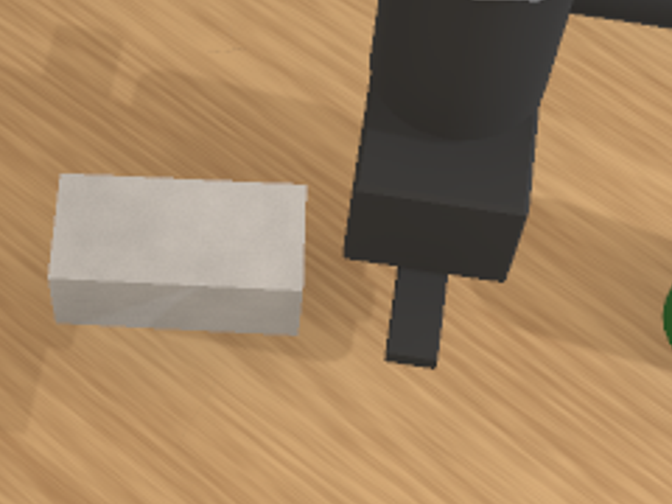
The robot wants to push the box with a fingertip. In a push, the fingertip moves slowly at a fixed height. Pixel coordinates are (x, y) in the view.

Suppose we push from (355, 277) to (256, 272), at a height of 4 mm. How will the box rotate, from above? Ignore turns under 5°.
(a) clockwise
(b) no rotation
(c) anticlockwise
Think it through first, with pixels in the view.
In the view, it goes mostly left.
The center of mass is at (179, 254). Projected to the push's height, it's at (180, 271).
The push's line passes through the center of mass.
Pushing left, through the center of mass, slides it with almost no turn.
Answer: b
